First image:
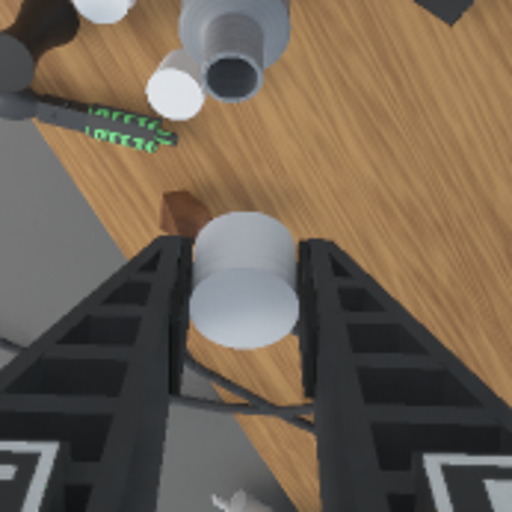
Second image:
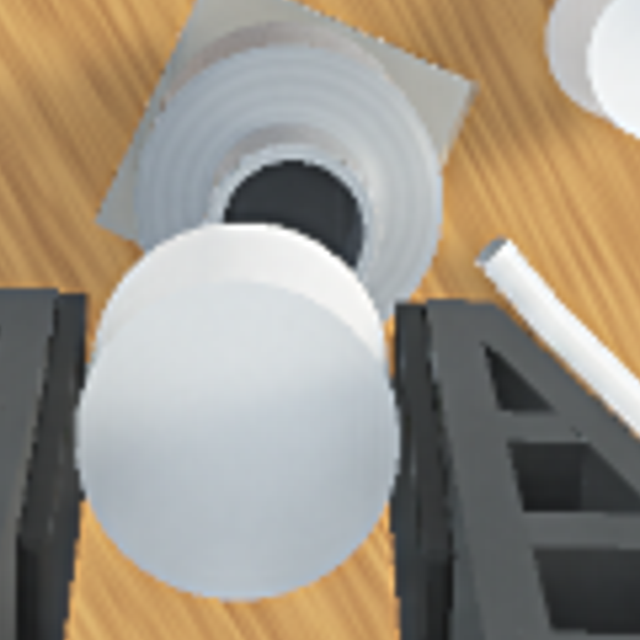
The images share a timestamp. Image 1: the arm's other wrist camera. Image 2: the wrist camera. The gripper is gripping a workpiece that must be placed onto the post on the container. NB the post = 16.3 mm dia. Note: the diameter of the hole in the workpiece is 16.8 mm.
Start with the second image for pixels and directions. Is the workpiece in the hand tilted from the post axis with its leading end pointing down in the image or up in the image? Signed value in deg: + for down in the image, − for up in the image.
-5.3
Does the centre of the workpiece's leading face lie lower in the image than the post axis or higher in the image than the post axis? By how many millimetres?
0.7 mm lower
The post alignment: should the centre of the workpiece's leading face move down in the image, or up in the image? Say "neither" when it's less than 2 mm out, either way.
neither
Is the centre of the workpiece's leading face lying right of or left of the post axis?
left
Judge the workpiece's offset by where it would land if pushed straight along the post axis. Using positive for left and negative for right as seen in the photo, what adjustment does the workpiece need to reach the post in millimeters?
-4.6 mm
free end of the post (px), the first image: (231, 78)
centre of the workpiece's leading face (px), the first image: (245, 250)
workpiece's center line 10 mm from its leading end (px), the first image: (244, 285)
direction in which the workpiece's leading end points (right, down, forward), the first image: [0.02, -0.48, 0.88]
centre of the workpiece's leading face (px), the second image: (240, 366)
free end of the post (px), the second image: (292, 232)
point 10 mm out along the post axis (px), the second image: (294, 248)
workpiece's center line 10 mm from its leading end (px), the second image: (238, 411)
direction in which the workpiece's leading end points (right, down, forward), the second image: [0.02, -0.06, 1.00]
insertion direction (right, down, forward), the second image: [0.01, 0.04, 1.00]
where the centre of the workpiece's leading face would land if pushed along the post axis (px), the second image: (243, 239)
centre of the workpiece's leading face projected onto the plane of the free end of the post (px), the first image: (249, 76)
